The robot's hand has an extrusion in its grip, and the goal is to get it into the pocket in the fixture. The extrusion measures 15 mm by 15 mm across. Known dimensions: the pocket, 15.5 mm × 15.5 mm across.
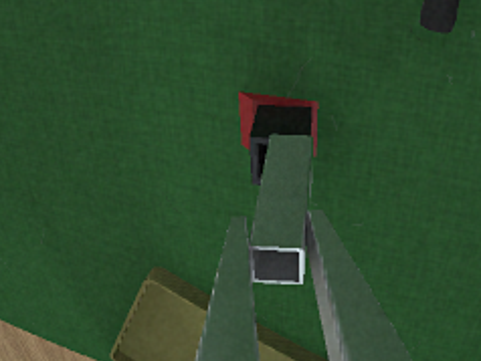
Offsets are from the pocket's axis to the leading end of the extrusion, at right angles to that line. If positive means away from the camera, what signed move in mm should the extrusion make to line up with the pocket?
+12 mm
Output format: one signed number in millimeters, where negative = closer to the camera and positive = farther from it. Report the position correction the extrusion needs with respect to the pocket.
12
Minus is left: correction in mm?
-4 mm
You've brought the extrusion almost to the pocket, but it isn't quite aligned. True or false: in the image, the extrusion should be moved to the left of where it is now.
True
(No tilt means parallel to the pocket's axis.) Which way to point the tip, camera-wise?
Away from the camera.
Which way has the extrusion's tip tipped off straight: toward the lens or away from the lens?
Toward the lens, by 2°.
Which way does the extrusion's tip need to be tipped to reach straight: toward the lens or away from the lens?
Away from the lens, by 2°.
